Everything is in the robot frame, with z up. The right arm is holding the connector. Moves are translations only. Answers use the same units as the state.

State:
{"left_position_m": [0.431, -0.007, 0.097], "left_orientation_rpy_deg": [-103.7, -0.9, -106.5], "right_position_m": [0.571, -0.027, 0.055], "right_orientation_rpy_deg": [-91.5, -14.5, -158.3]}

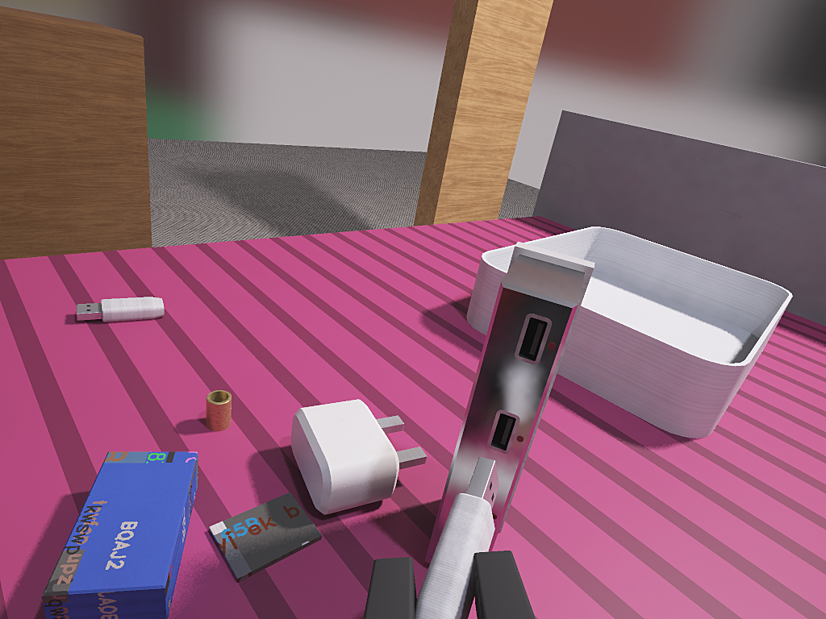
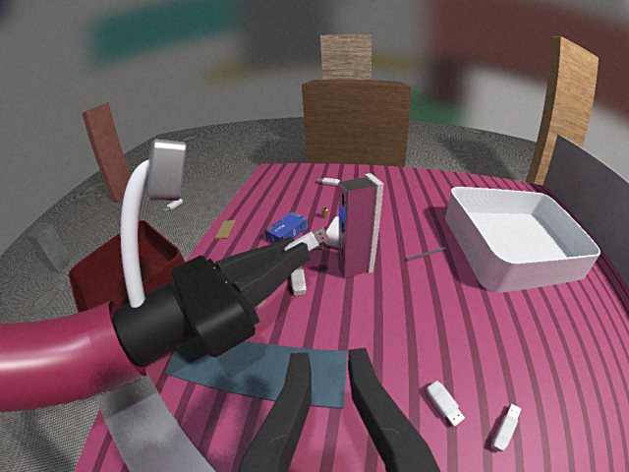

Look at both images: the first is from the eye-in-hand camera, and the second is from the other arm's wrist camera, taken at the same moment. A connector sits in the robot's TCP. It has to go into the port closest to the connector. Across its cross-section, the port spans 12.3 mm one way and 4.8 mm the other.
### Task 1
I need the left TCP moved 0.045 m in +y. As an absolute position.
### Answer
[0.431, 0.038, 0.097]
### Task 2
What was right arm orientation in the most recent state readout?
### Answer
[-91.5, -14.5, -158.3]
